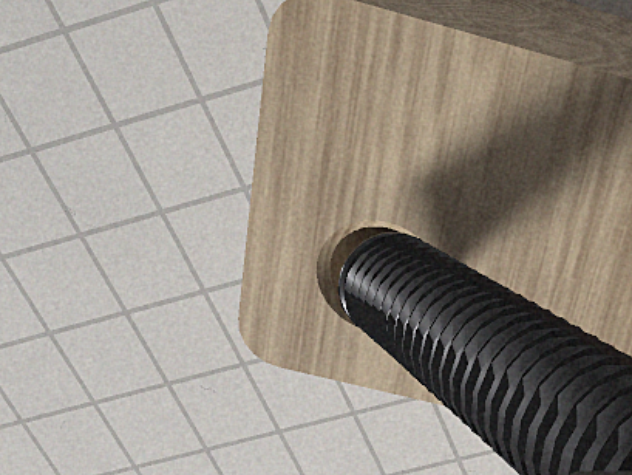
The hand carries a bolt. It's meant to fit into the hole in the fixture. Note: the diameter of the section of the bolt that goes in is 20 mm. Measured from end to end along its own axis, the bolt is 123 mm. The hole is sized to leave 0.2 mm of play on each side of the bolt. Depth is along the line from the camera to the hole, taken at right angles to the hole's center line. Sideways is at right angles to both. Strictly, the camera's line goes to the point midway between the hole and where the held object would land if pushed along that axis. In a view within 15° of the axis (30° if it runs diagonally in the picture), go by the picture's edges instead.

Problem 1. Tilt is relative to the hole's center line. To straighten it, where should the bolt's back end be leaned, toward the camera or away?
It should be leaned away from the camera.

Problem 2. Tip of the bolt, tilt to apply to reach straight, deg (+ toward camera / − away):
25°

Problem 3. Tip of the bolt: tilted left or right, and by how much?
Left by 24°

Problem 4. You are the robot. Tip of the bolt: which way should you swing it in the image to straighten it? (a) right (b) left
a

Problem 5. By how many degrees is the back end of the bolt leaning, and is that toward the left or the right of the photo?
24°, toward the right.

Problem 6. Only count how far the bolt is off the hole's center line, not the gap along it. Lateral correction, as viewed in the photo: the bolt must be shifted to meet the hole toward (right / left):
Left

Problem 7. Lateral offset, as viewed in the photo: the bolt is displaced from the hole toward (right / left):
Right

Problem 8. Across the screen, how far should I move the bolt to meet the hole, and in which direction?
2.0 mm to the left

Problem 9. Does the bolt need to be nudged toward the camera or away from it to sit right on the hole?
Away from it

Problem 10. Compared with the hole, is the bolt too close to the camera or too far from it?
Too close
